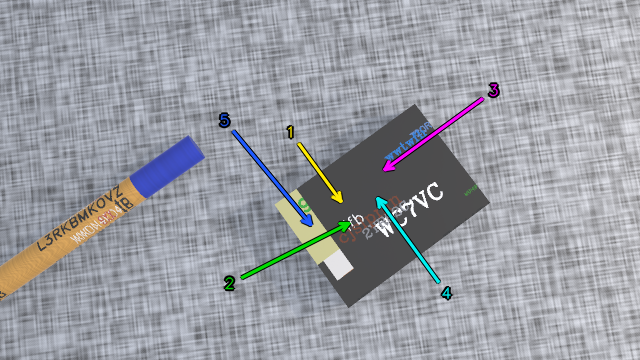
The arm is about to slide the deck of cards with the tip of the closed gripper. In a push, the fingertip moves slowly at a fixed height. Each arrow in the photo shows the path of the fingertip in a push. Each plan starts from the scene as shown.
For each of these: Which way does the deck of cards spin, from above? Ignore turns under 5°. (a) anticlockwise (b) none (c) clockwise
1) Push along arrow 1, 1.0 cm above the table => a
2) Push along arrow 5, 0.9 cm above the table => a
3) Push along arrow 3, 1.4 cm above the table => a
